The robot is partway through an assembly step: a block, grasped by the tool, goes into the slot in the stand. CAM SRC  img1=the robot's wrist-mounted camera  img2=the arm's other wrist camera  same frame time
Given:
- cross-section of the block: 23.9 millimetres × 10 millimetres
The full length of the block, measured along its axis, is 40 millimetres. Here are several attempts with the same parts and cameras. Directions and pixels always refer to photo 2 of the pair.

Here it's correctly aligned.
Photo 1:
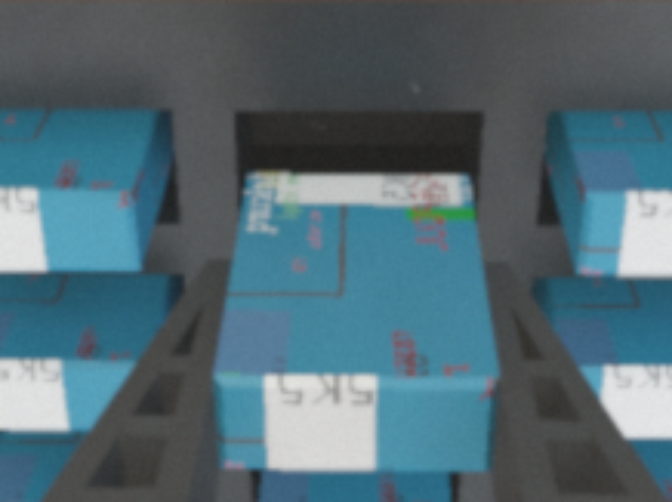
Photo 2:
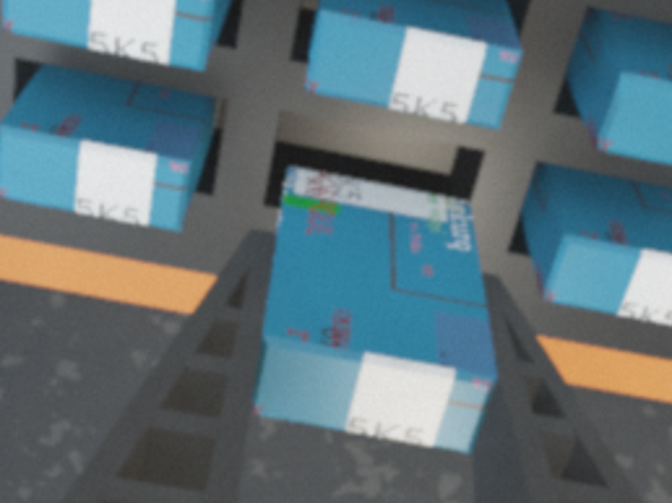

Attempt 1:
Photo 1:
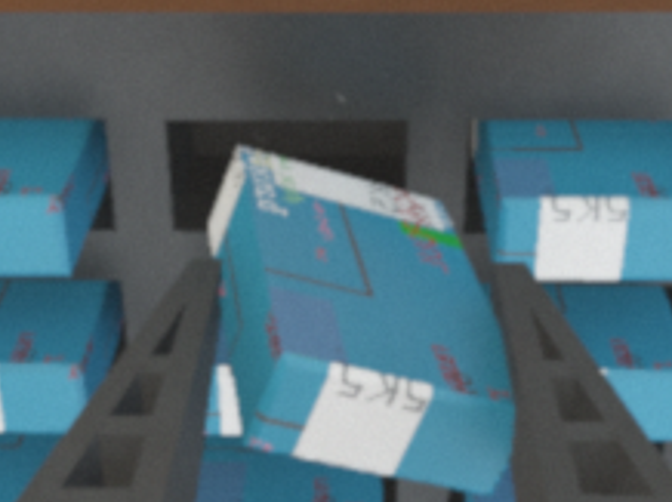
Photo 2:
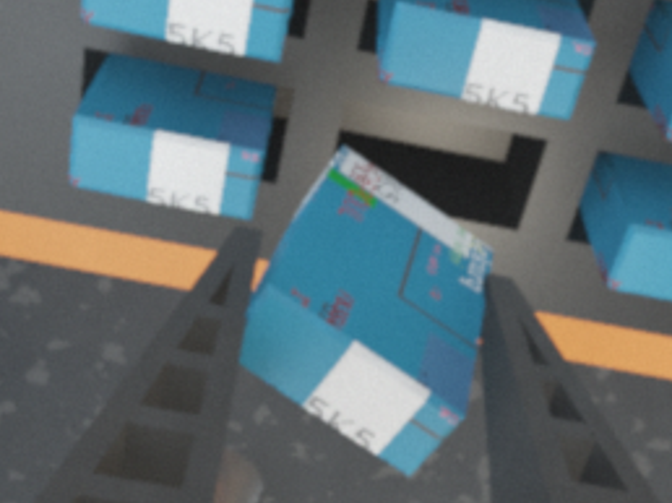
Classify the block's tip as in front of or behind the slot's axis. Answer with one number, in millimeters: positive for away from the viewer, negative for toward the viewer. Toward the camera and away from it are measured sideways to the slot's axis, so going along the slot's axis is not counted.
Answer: 1.0
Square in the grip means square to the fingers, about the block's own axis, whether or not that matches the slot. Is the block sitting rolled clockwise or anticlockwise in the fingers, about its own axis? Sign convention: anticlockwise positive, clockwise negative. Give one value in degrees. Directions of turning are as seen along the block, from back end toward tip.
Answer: -21.3
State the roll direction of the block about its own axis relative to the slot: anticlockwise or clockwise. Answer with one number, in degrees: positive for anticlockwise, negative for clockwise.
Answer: -21.1
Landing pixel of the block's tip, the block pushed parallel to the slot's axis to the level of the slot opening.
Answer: [397, 175]

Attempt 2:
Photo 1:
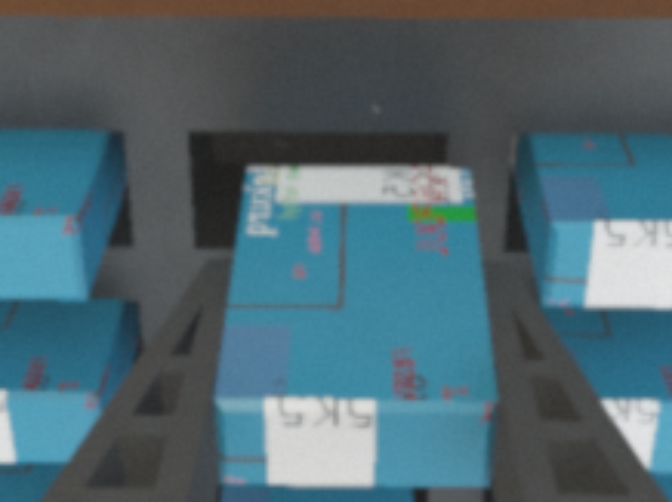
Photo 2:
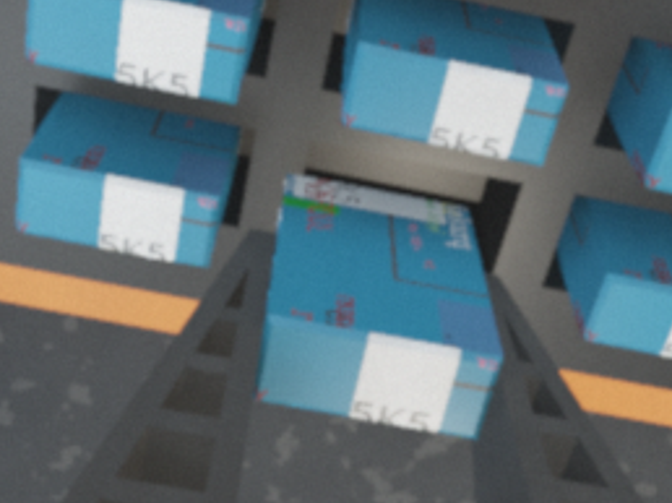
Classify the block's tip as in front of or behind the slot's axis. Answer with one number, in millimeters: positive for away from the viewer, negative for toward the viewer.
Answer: -0.4
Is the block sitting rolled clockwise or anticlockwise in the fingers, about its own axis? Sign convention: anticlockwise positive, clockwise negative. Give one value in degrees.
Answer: 0.0
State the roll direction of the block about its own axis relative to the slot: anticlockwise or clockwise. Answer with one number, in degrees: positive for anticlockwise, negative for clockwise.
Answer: 0.3
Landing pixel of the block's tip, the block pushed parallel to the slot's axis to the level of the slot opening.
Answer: [369, 209]

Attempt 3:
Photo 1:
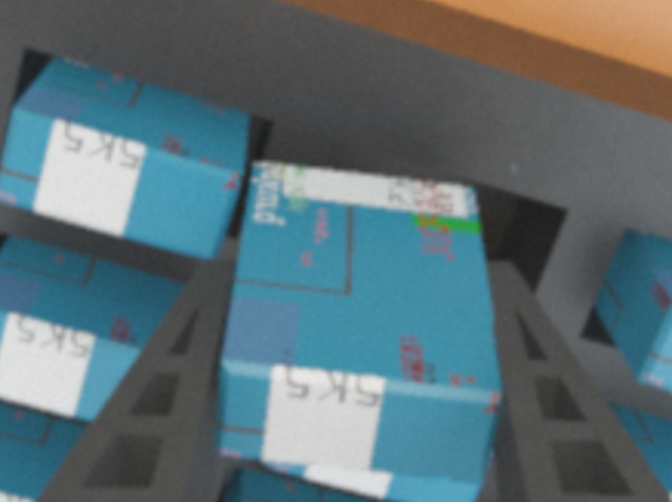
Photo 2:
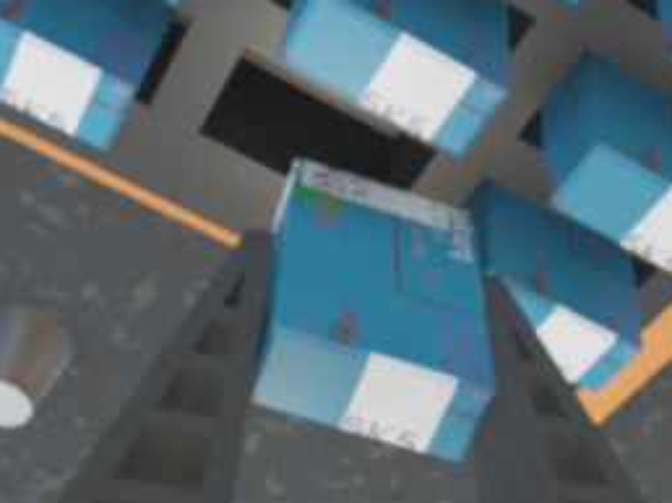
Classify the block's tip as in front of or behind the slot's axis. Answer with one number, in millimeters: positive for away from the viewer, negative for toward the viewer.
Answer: 5.2
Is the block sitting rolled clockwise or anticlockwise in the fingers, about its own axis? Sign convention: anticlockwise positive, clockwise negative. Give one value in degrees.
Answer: -7.3
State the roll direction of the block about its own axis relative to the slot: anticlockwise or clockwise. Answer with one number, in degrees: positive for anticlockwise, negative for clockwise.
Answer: 10.5
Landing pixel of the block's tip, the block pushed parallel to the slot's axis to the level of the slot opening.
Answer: [376, 185]

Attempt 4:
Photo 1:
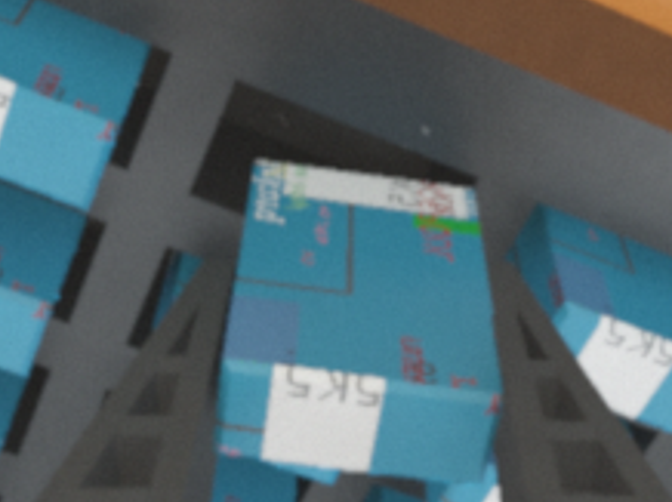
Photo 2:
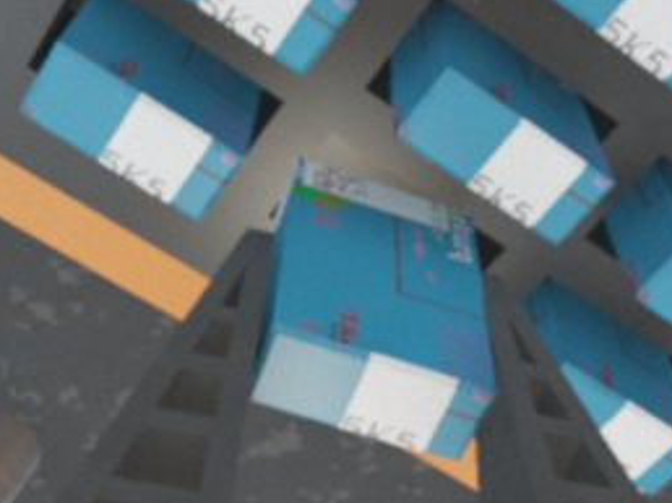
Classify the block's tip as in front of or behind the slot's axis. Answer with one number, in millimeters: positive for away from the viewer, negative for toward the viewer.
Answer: -3.2
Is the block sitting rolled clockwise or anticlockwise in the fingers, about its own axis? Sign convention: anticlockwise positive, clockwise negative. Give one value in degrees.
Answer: -8.2
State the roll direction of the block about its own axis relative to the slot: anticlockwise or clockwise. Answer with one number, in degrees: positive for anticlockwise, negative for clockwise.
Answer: 15.4
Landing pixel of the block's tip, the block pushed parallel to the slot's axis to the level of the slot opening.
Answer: [371, 211]

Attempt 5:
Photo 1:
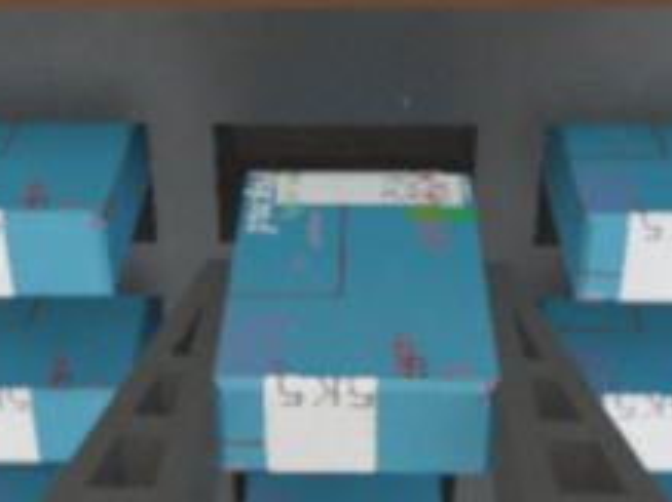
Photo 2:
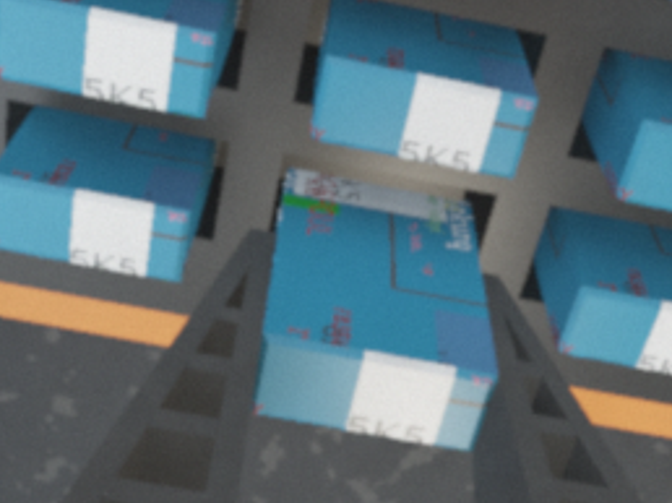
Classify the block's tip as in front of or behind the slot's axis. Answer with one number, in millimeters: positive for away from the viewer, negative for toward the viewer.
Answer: -2.3
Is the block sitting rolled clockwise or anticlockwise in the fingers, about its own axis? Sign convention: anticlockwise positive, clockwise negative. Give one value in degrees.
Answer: 0.0
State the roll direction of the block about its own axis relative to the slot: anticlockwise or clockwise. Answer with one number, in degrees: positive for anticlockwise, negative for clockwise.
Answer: 0.0
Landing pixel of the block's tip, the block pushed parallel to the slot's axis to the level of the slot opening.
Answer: [371, 208]
